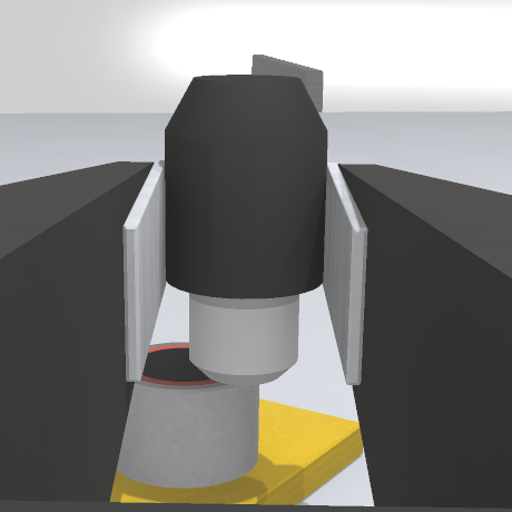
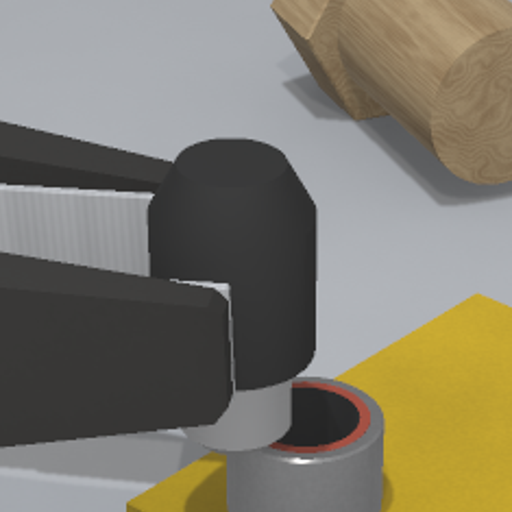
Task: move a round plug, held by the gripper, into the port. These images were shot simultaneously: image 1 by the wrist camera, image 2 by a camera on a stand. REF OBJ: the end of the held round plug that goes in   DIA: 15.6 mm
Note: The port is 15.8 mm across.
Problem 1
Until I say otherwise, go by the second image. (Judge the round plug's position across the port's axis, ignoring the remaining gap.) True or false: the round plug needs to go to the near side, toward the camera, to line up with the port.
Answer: False

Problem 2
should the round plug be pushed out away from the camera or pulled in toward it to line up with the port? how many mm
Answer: pushed out away from the camera, 7.3 mm

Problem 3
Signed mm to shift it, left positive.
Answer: -9.9 mm
